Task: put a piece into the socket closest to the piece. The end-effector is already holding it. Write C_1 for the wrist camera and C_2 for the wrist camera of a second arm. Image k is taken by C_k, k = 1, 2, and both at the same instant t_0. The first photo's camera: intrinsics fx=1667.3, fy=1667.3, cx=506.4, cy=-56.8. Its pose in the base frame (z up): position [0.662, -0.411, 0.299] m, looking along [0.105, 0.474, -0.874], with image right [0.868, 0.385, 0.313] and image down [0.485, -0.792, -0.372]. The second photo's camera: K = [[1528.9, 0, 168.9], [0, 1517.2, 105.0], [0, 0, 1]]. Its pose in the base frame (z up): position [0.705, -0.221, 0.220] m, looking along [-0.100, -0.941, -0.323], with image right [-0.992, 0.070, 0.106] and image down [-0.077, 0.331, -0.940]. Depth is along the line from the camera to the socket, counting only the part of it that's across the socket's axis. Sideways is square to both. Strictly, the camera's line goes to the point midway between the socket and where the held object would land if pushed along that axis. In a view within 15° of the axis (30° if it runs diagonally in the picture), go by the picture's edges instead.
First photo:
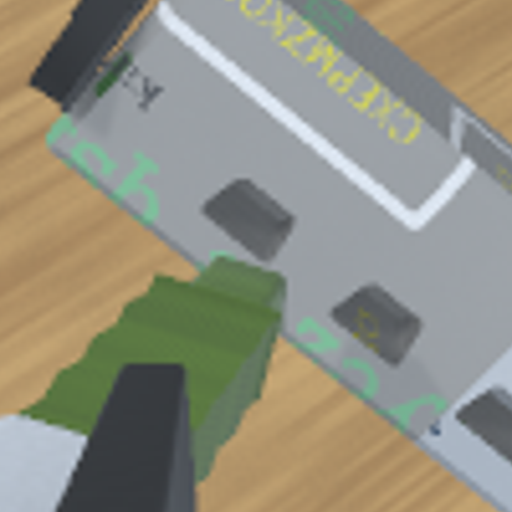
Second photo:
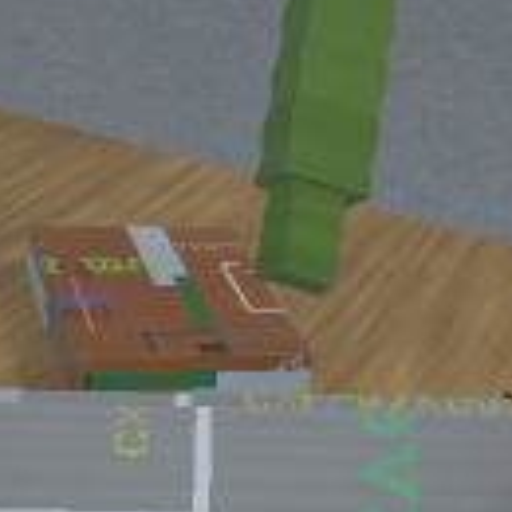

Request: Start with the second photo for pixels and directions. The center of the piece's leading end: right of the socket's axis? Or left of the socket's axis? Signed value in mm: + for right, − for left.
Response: -1.8
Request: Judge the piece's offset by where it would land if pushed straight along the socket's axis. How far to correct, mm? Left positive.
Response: -1.8 mm
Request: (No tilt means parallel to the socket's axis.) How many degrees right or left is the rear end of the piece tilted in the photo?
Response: 8° right.
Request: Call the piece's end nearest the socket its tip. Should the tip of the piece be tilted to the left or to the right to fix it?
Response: The tip should be tilted to the right.
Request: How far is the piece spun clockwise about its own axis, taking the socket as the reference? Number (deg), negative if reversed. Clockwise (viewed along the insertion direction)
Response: -27
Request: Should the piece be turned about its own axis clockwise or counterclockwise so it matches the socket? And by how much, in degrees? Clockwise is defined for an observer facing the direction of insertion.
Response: Clockwise, 27 deg
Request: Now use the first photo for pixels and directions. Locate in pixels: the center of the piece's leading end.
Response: [244, 291]
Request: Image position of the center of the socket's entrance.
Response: [251, 217]
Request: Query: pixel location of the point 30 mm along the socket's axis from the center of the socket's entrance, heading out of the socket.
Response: [192, 360]
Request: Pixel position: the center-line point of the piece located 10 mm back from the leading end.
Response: [211, 331]
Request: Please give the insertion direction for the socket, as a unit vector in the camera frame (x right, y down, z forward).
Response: [0.01, -0.23, 0.97]
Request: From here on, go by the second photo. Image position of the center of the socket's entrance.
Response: [313, 425]
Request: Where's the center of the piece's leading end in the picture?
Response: [297, 282]
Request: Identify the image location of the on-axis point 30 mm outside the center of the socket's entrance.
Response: [313, 164]
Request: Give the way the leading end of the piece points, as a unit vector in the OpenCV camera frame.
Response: [-0.18, 0.92, -0.35]
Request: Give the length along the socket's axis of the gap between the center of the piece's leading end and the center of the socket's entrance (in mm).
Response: 15.7 mm
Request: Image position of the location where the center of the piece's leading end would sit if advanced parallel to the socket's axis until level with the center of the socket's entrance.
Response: [296, 423]
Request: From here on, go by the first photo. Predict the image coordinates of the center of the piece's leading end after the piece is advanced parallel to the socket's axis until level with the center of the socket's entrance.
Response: [270, 222]
